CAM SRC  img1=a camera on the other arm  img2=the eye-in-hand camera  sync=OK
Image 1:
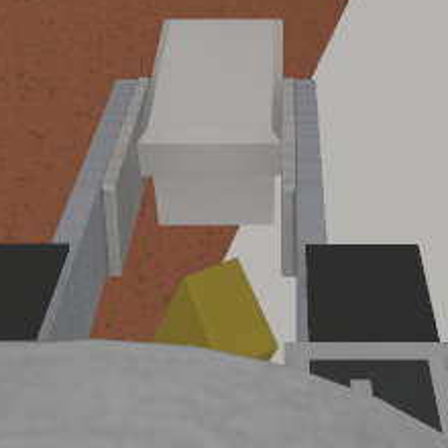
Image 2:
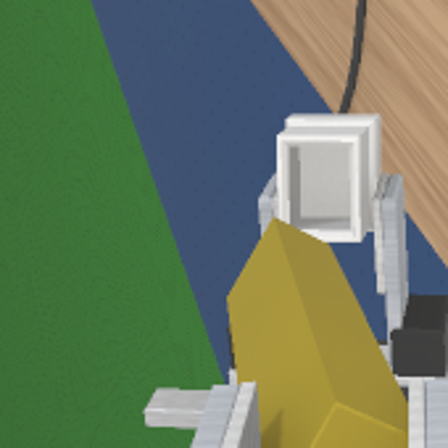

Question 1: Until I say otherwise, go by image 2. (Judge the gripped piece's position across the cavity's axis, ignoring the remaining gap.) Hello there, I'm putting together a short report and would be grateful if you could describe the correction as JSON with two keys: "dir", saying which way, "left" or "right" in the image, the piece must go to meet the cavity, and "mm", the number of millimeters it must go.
{"dir": "right", "mm": 1.1}

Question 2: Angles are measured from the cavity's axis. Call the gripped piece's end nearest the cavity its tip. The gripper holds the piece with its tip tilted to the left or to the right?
The tip is tilted to the left.

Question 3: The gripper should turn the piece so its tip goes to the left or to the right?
So the tip goes to the right.

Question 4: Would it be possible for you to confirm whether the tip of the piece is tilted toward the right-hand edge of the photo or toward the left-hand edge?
It is tilted toward the left-hand edge.

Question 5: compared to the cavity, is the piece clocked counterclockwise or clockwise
clockwise

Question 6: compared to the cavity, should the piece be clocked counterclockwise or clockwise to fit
counterclockwise

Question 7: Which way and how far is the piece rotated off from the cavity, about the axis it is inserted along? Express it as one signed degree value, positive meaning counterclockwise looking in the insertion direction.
-31.0°

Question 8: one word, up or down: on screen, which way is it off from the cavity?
down

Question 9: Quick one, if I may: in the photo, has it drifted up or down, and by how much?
Down, 8.8 mm

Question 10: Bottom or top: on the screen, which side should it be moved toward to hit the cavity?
top
